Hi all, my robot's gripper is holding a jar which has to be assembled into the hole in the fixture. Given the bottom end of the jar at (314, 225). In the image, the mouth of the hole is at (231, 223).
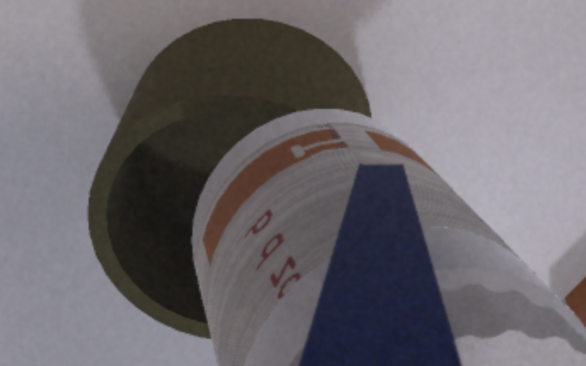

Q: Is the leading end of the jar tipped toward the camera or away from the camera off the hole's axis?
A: Away
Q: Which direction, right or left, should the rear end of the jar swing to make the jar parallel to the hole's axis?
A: Left
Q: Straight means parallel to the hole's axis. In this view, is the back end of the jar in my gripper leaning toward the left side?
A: No
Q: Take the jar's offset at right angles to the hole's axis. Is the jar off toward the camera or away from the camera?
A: toward the camera
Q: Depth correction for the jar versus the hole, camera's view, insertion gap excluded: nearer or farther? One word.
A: farther
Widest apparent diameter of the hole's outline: 250 px
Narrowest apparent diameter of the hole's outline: 213 px
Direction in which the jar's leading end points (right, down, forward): [-0.27, -0.13, 0.95]
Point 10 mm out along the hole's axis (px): (225, 251)
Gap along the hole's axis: 0.012 m
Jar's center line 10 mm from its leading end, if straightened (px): (312, 254)
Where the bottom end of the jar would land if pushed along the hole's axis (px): (317, 193)
